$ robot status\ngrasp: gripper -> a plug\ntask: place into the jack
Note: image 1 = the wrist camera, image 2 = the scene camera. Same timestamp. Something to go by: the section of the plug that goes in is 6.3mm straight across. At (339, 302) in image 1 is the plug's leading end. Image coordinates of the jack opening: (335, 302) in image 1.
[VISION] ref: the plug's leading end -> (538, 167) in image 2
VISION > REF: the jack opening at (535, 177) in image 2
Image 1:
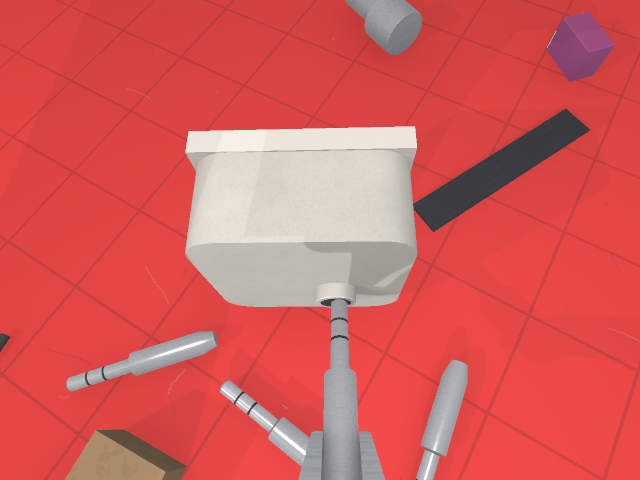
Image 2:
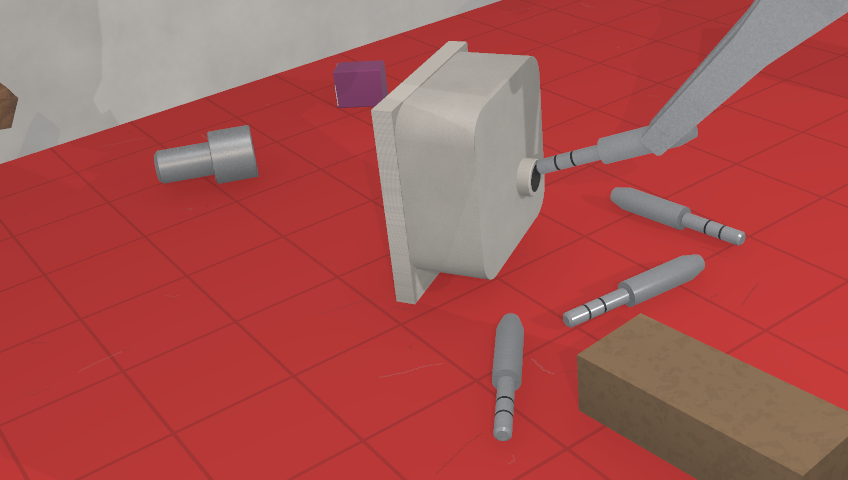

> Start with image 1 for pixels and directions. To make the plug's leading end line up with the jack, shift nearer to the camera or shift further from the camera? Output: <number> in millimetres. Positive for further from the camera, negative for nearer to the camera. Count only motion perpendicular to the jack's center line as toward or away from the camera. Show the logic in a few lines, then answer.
Image 1: tip at (339, 302), jack at (335, 302)
Image 2: tip at (538, 167), jack at (535, 177)
Let g be the gap along the axis, d the offset away from image 1's camera, and s the offset to the right in image 1
s ≈ 1.3 mm
In image 1 it looks -0.3 mm out along the axis: 0.96 g + 0.26 d = -0.3
In image 2 it looks -4.5 mm across the axis (down is positive): 0.88 d - 0.47 s = -4.5
Solving: g = 0.9 mm, d = -4.4 mm
So: 4.4

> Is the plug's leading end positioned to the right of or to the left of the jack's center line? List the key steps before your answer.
Tip at (339, 302), jack at (335, 302)
Gap along the axis ≈ 0.9 mm
Pushed straight in, it lands at (339, 299)
Its miss has a component of 3.3 px to the right
Scale that way ≈ 2.56 px/mm
Offset = 3.3 / 2.56 = 1.3 mm
So: Right

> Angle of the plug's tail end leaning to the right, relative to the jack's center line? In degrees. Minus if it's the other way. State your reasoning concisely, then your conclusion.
Tip at (339, 302)
50 mm back along its center line: (341, 436)
If it were straight, that would be at (340, 445)
The difference has a component of 0.3 px to the right
At about 3.11 px/mm, that's 0.3 / 3.11 = 0.1 mm
Its tail end leans asin(0.1 / 50) = 0° that way
So: 0

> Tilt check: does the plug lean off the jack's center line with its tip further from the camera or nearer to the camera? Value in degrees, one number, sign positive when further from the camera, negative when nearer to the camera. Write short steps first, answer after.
If it were straight, the plug would be seen about 75° from end-on
It's seen about 54° from end-on
Its tail end leans 75 - 54 = 21° nearer to the camera, so its tip points further from the camera
So: 21
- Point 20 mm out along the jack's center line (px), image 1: (336, 354)
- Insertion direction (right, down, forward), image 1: [0.01, -0.92, 0.39]
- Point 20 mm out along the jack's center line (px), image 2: (581, 182)
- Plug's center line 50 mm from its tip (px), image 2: (649, 139)
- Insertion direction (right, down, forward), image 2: [-0.91, -0.13, 0.40]
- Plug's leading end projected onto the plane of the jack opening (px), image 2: (536, 167)
